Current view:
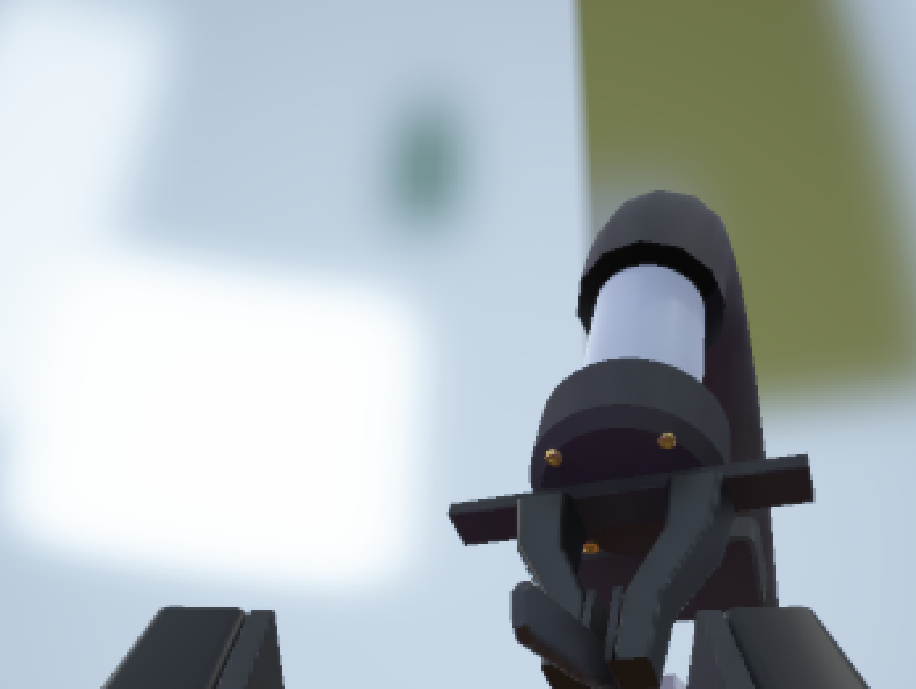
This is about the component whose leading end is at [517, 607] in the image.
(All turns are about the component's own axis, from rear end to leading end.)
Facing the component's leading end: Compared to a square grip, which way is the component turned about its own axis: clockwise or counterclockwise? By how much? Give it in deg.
counterclockwise, 3.7°
